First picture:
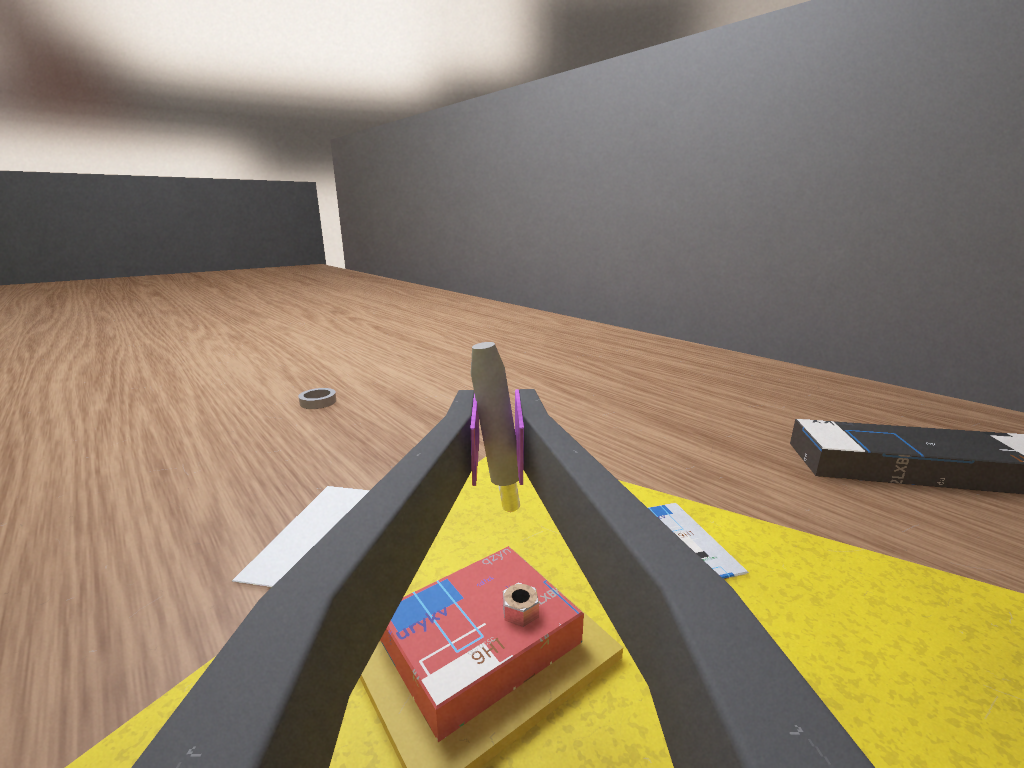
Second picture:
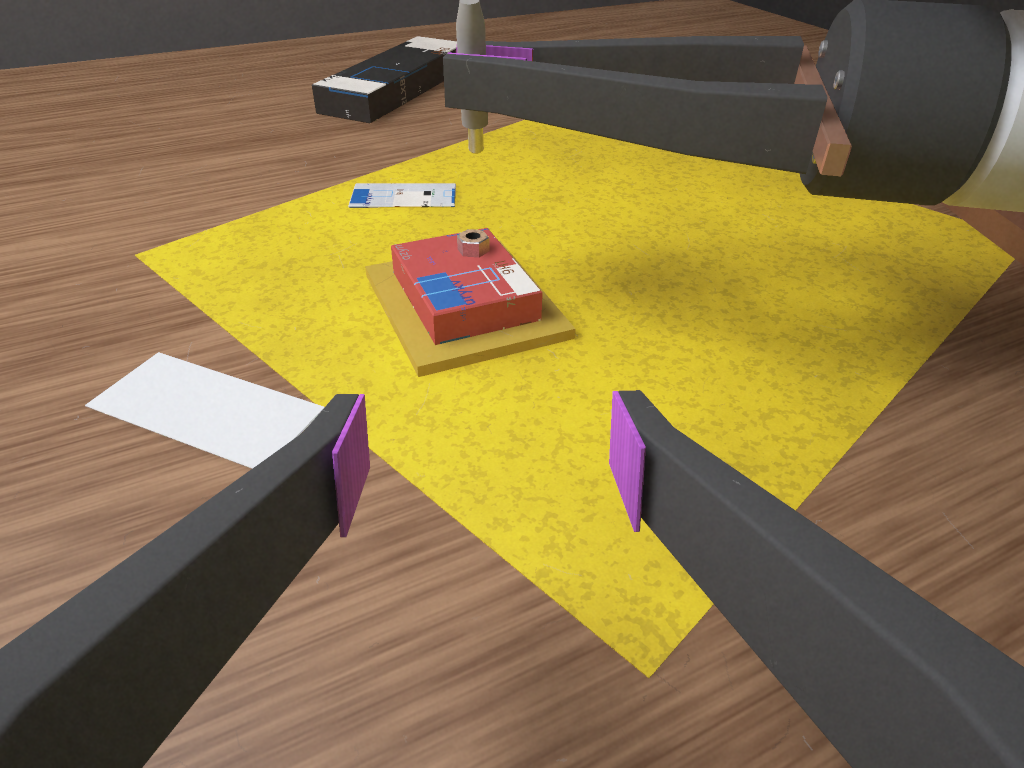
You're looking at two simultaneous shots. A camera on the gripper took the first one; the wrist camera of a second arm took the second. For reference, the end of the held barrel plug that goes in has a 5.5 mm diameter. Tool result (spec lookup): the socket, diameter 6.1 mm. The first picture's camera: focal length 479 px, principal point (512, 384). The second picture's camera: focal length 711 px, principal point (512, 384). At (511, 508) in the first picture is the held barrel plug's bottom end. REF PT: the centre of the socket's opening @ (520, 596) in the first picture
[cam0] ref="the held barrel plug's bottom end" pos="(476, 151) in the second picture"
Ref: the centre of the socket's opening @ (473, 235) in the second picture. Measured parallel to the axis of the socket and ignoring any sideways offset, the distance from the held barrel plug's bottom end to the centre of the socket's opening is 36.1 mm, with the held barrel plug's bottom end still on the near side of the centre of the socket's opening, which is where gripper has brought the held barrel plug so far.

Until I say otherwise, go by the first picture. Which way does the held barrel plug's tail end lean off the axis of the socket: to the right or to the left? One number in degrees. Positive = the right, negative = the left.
-8

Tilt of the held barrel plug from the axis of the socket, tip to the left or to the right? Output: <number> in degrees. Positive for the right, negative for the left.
+8

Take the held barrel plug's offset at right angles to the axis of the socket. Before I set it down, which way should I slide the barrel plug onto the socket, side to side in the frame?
Right

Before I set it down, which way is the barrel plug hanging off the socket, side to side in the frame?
Left

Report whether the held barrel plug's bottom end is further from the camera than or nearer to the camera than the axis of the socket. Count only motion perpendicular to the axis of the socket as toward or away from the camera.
Nearer

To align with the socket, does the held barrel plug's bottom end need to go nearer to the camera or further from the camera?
Further
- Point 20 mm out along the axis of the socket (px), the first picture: (521, 546)
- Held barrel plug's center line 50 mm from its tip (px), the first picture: (484, 350)
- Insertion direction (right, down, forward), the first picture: [0.00, 0.94, 0.34]
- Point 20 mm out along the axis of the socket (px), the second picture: (471, 188)
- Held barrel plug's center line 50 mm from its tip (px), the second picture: (469, 5)
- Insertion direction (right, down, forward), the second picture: [-0.01, 0.77, 0.63]
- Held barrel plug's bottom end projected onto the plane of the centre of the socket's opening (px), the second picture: (478, 240)
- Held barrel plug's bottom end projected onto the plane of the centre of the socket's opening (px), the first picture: (511, 602)
